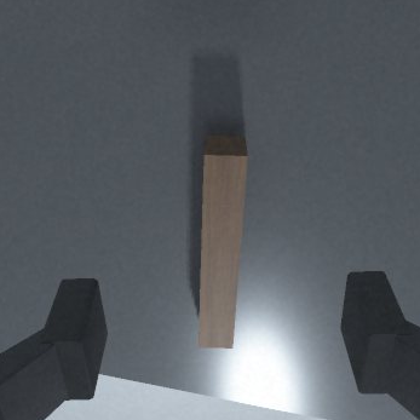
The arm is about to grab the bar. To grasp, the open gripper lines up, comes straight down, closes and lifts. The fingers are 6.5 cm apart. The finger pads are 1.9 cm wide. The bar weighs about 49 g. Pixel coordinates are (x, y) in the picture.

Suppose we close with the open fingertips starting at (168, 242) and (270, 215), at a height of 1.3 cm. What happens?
It's held firmly, and lifts cleanly.
